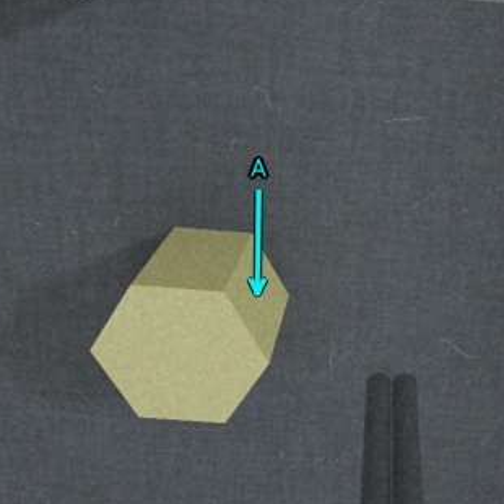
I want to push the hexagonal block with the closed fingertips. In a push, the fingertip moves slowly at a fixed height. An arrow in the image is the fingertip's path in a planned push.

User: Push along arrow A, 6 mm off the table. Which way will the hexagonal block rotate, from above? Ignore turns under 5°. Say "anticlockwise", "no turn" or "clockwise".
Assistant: clockwise
